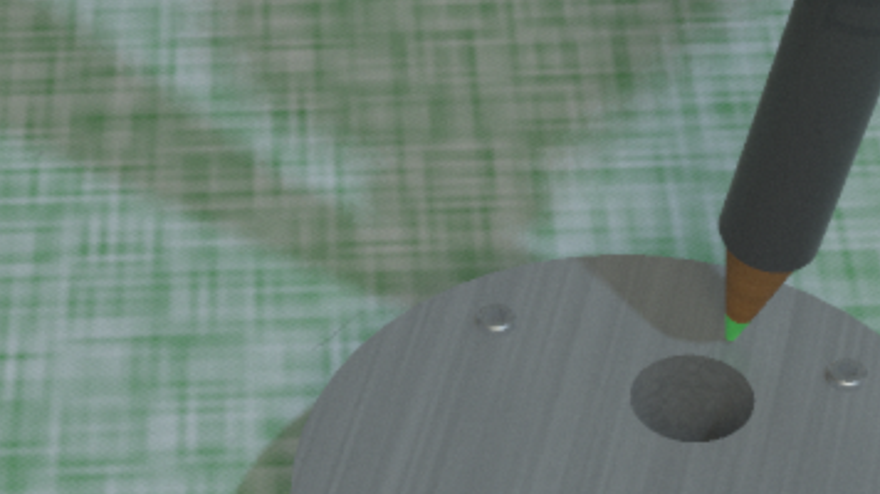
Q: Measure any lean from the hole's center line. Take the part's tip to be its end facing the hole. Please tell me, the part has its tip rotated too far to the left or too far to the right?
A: Too far to the left.

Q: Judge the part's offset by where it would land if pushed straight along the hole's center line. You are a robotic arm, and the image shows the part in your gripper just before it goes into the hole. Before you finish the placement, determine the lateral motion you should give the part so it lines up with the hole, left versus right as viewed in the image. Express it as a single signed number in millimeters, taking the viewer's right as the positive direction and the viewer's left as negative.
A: -3.6 mm

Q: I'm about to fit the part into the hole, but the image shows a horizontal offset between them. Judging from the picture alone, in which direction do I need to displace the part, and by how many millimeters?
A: Left, 3.6 mm.

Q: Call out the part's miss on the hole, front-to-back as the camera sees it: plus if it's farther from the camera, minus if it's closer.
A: +9.7 mm

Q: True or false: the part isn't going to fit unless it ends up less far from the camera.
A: True

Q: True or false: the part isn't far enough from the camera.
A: False

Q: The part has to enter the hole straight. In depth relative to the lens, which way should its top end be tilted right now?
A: Away from the lens

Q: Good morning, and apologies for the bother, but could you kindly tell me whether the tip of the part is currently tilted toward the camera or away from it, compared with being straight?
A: Away
